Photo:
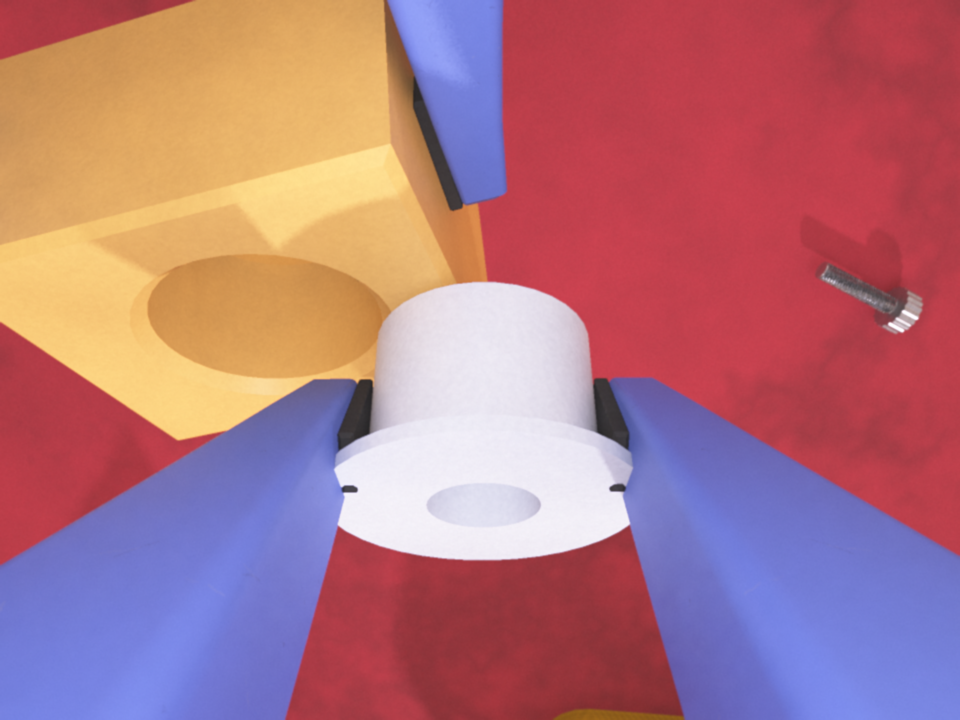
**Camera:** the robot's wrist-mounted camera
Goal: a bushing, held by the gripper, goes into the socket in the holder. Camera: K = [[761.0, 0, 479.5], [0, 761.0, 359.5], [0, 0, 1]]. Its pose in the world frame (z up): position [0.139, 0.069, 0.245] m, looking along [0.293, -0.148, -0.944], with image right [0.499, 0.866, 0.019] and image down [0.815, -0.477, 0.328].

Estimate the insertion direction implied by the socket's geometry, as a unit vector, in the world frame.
[-0.60, 0.25, -0.76]
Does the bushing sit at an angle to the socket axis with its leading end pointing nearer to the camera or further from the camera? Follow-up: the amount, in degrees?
further, 2°
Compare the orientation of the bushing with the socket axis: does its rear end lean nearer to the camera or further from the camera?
nearer
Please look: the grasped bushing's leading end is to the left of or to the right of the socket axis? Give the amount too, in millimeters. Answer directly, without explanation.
right, 31.7 mm
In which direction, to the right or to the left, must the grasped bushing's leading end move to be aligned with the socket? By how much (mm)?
left, 31.7 mm
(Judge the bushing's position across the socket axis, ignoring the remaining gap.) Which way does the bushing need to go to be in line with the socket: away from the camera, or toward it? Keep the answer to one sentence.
It needs to go toward the camera.
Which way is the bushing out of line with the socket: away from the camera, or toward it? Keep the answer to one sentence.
It is out of line away from the camera.
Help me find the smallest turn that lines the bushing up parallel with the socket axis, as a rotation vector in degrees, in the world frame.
[-2, 4, 3]
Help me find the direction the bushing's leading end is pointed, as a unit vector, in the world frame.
[-0.52, 0.32, -0.79]
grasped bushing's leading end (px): [482, 348]
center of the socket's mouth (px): [268, 334]
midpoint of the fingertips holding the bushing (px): [483, 404]
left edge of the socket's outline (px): [149, 337]
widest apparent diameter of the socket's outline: 238 px
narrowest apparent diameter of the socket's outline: 124 px
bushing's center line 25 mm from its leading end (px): [483, 502]
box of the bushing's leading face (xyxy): [377, 282, 588, 401]
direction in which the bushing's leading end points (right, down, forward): [0.00, -0.84, 0.55]
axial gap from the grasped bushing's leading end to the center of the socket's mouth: 1.8 mm
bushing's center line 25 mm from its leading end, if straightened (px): [500, 504]
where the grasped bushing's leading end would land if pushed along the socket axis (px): [481, 338]
